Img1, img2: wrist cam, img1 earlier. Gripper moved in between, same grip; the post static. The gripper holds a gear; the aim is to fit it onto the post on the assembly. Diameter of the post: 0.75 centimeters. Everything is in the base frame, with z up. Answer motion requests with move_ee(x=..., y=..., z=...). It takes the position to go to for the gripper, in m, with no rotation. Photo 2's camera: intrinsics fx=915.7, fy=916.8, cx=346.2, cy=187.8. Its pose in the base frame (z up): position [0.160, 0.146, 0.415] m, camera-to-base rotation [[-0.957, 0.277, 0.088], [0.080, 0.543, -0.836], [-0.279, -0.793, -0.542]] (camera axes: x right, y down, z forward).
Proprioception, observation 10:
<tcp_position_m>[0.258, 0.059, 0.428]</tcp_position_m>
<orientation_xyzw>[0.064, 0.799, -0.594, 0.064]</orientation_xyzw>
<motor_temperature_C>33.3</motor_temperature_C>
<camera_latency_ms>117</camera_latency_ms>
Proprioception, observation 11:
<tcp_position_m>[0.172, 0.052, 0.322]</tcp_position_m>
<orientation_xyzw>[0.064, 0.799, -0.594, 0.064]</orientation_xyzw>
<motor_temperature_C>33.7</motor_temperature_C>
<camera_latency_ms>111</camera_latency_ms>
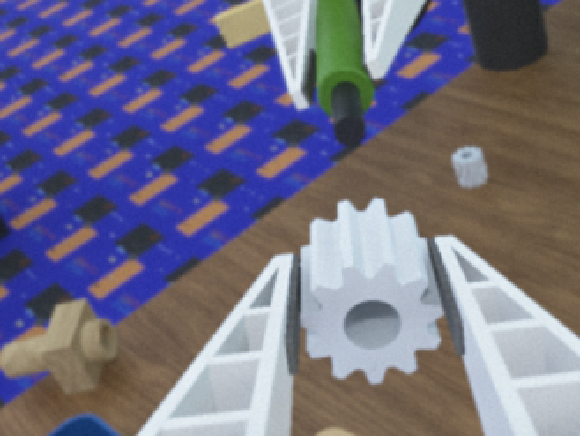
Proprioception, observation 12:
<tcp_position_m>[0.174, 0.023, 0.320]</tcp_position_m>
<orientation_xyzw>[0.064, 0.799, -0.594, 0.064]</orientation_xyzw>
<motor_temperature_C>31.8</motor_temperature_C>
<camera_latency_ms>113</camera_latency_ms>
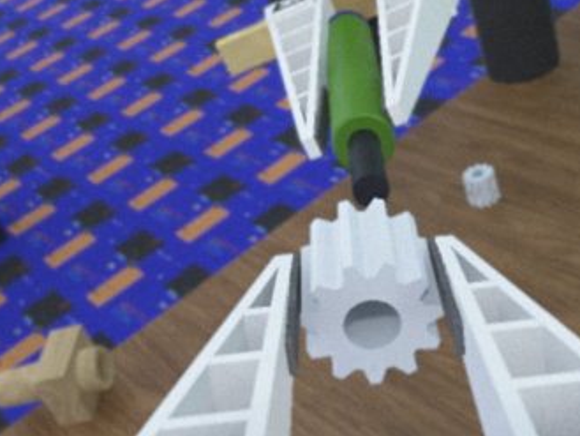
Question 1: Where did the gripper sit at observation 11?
[0.172, 0.052, 0.322]
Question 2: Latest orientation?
[0.064, 0.799, -0.594, 0.064]
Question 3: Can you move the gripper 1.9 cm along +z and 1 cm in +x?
move_ee(x=0.184, y=0.023, z=0.339)
